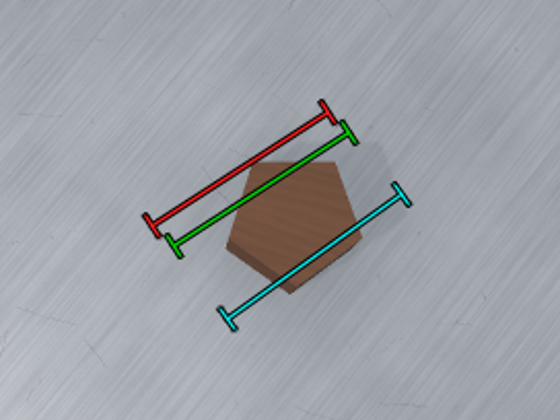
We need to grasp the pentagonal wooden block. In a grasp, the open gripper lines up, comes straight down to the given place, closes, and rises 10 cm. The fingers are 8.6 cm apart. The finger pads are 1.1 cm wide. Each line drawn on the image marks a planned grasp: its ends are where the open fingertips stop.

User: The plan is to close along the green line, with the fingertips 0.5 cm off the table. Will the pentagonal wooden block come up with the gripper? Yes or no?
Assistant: No
